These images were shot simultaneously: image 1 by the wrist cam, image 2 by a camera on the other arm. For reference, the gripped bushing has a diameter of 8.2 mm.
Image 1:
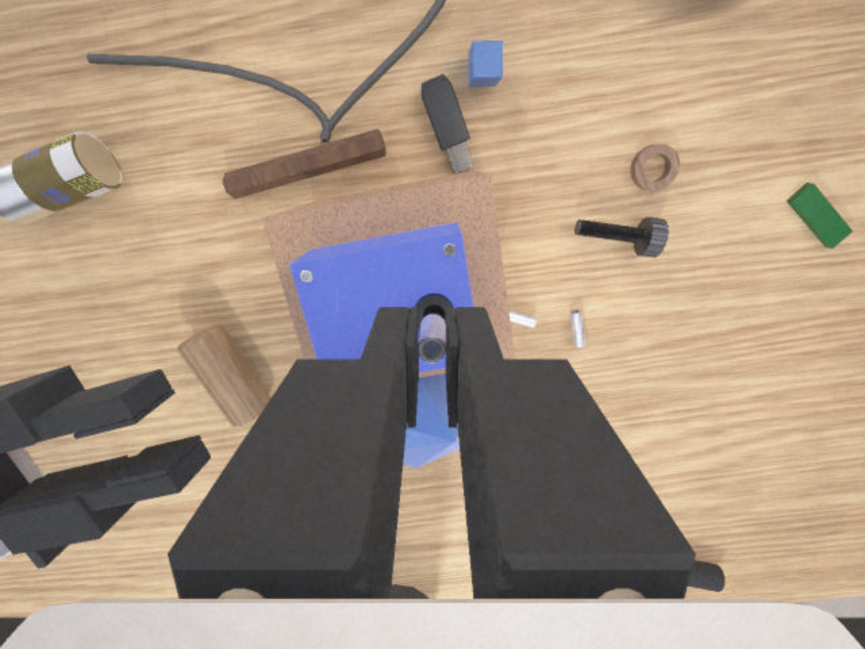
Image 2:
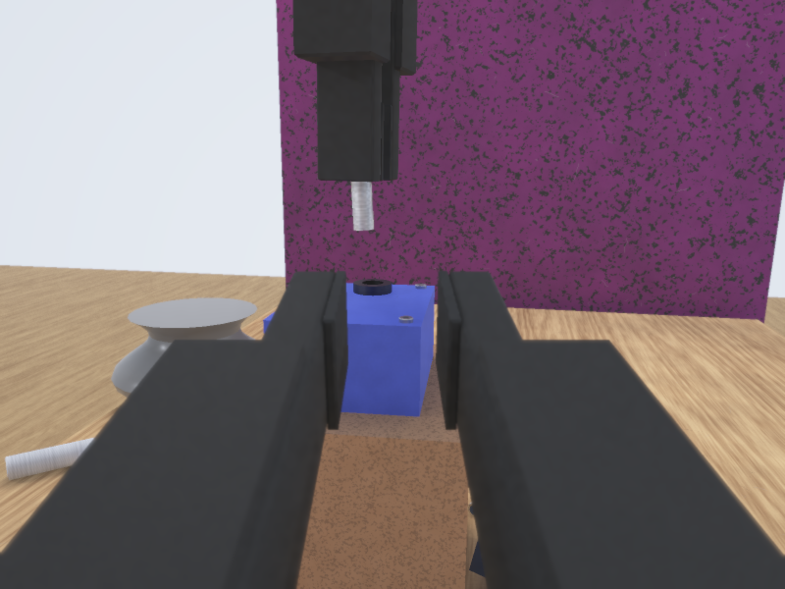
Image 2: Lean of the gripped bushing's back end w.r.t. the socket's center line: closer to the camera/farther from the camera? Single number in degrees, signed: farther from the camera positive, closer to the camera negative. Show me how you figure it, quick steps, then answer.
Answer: If it were straight, the gripped bushing would be seen about 84° from end-on
It's seen about 84° from end-on
Its back end leans 84 - 84 = 0°
So: 0

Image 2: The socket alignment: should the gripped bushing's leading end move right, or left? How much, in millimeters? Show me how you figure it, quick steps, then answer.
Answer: Tip at (363, 229), socket at (372, 282)
Gap along the axis ≈ 21.9 mm
Pushed straight in, it lands at (364, 282)
Its miss has a component of 8.4 px left
Scale that way ≈ 2.42 px/mm
Offset = 8.4 / 2.42 = 3.5 mm
So: 3.5 mm right

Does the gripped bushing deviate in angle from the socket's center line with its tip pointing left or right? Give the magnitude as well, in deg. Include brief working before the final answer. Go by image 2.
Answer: Tip at (363, 229)
10 mm back along its center line: (362, 204)
If it were straight, that would be at (363, 204)
The difference has a component of 1.3 px left
At about 2.49 px/mm, that's 1.3 / 2.49 = 0.5 mm
Its back end leans asin(0.5 / 10) = 3° that way, so its tip points right
So: 3 degrees right

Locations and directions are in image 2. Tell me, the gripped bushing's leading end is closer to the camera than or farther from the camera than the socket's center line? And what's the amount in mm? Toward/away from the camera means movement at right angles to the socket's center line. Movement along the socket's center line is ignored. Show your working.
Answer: Image 2: tip at (363, 229), socket at (372, 282)
Image 1: tip at (433, 325), socket at (434, 315)
Let g be the gap along the axis, d the offset away from image 2's camera, and s the offset to the right in image 2
s ≈ -3.5 mm
In image 2 it looks 21.6 mm out along the axis: 0.98 g + 0.2 d = 21.6
In image 1 it looks -0.4 mm across the axis (right is positive): 0.94 d + 0.34 s = -0.4
Solving: g = 21.9 mm, d = 0.8 mm
So: 0.8 mm farther
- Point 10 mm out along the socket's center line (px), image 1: (434, 324)
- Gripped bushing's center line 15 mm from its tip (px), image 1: (432, 339)
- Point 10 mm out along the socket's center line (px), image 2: (372, 258)
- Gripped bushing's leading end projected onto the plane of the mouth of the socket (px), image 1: (433, 306)

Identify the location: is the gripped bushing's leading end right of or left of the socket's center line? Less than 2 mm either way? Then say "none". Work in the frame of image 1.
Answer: none

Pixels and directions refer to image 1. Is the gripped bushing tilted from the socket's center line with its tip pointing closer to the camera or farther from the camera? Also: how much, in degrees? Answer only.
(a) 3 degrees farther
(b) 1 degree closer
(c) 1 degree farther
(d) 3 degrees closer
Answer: a
